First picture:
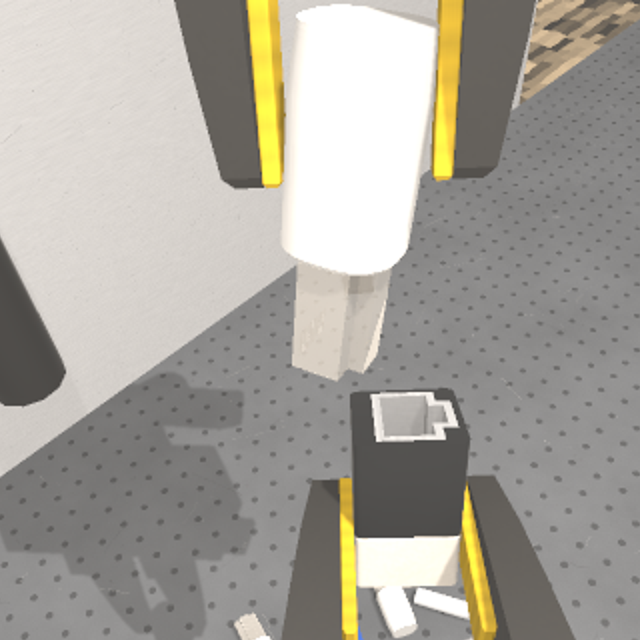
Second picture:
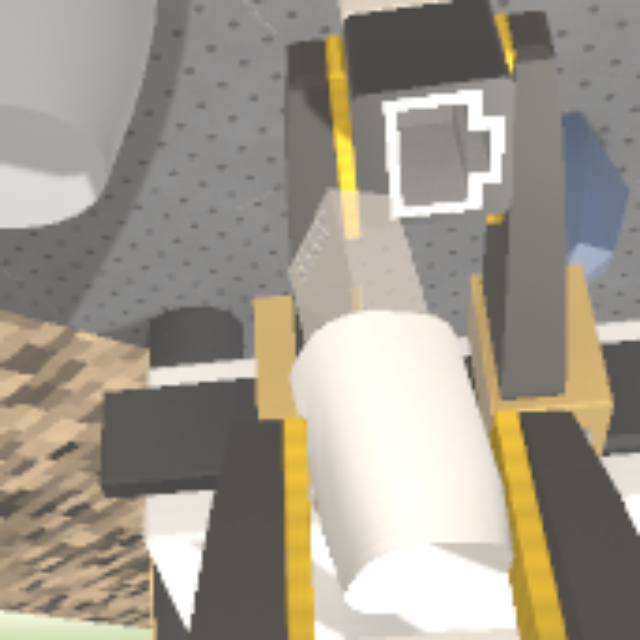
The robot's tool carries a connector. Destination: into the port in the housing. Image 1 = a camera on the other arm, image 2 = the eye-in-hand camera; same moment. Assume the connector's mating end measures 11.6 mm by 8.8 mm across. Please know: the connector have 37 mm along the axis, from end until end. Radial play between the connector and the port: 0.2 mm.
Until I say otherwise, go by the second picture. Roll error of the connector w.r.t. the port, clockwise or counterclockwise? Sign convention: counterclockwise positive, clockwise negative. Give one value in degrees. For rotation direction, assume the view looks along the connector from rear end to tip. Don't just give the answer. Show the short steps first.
Across its tip, its midline runs from x=296, y=228 to x=380, y=236
Matched to the port, that would run from x=294, y=241 to x=383, y=223
So it's rolled about 24° clockwise
Answer: -24
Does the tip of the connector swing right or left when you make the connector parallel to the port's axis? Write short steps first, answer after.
Tip at x=339, y=232
30 mm back along its center line: x=408, y=498
If it were straight, that would be at x=358, y=465
The difference has a component of 42.5 px right
At about 12.33 px/mm, that's 42.5 / 12.33 = 3.4 mm
Its rear end leans asin(3.4 / 30) = 7° that way, so its tip points left
Answer: right
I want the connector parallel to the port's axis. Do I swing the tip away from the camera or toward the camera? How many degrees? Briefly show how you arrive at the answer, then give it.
Tip at x=339, y=232
30 mm back along its center line: x=408, y=498
If it were straight, that would be at x=358, y=465
The difference has a component of 46.8 px away from the camera
At about 7.89 px/mm, that's 46.8 / 7.89 = 5.9 mm
Its rear end leans asin(5.9 / 30) = 11° that way, so its tip points toward the camera
Answer: away, 11°
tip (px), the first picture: x=332, y=353
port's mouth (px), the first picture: x=405, y=415
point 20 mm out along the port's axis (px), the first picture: x=410, y=276
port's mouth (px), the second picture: x=433, y=156
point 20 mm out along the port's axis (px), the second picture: x=457, y=284
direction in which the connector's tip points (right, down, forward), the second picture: [-0.14, -0.82, 0.56]
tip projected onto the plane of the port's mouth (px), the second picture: x=334, y=171
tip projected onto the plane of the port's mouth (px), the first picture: x=335, y=418
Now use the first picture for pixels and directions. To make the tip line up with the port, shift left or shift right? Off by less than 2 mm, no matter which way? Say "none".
right
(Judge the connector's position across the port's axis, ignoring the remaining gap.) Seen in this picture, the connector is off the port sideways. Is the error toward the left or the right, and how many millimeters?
Toward the left, 10.2 mm
